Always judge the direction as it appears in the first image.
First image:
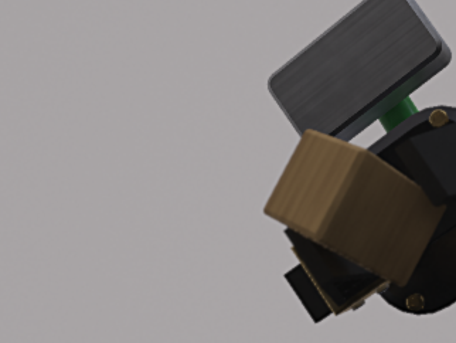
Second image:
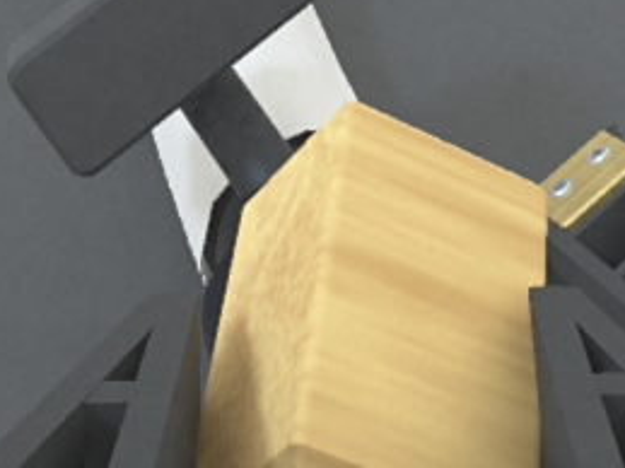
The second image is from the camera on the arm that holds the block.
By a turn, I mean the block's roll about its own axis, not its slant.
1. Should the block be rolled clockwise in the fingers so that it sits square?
Yes
